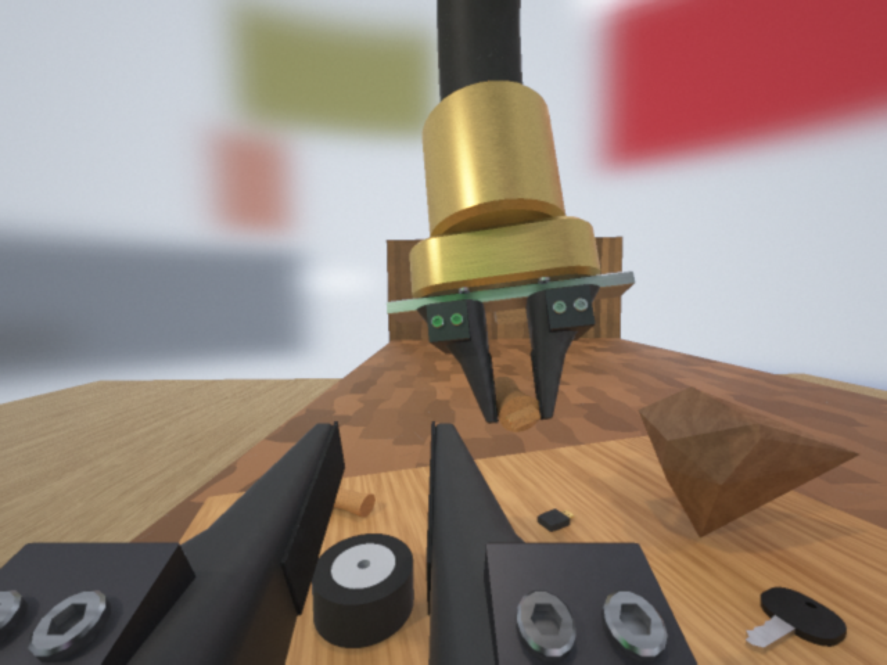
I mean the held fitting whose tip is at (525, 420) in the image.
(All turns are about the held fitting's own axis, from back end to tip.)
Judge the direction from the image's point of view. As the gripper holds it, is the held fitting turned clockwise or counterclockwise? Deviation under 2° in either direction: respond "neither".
Counterclockwise
